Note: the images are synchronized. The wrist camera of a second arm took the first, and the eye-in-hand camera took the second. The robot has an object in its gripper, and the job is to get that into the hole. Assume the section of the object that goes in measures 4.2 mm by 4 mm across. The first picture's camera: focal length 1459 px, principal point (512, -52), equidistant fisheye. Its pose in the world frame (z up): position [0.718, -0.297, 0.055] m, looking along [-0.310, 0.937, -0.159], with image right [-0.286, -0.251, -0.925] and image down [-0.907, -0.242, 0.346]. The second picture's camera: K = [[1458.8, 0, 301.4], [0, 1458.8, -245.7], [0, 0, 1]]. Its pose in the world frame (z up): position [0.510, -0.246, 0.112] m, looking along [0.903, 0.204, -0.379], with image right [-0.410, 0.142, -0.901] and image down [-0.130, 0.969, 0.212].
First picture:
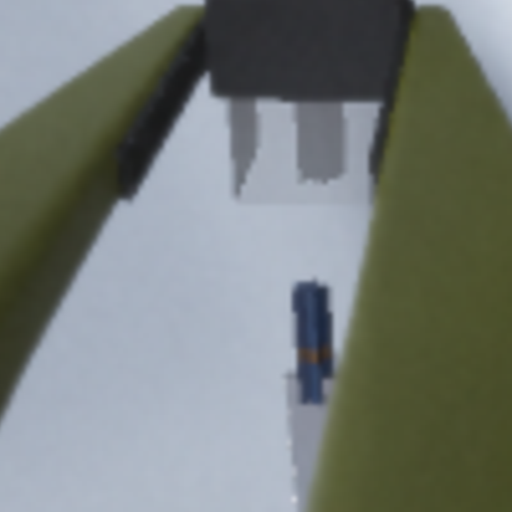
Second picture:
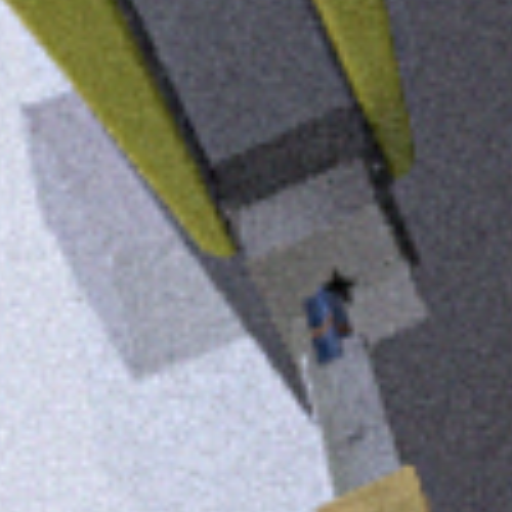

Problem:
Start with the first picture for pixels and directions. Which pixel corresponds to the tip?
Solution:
(309, 285)
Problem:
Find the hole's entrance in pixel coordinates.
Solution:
(321, 175)
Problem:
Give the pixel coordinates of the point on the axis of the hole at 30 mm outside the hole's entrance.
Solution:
(334, 407)
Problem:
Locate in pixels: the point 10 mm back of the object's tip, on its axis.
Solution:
(315, 367)
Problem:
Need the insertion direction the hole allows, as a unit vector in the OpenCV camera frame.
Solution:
[0.00, -0.97, -0.25]
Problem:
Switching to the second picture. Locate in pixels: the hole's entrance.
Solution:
(337, 289)
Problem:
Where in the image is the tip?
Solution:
(322, 301)
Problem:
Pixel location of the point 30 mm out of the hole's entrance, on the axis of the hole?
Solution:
(385, 460)
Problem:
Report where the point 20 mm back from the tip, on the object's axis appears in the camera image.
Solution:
(349, 404)
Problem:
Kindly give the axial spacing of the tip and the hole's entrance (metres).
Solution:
0.0105
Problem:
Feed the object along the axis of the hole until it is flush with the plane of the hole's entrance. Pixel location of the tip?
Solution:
(309, 251)
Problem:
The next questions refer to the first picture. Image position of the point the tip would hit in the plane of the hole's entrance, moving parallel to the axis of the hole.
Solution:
(304, 197)
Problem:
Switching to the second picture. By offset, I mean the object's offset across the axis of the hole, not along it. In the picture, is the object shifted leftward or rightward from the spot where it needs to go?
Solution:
It's shifted leftward.
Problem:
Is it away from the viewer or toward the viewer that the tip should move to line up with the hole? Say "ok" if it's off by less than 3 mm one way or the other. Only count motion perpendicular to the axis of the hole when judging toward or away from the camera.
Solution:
away
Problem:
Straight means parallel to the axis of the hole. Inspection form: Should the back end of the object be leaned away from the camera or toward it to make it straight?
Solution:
The back end should be leaned 5° away from the camera.
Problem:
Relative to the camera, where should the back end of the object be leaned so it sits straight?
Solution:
Away from the camera
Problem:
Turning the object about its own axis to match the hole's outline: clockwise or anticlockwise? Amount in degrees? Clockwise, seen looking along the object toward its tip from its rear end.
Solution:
Hard to tell from this view: somewhere between 30° clockwise and 6° anticlockwise. A closer look or another angle would help.
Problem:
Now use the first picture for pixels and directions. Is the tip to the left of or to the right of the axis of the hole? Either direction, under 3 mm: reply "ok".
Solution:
ok
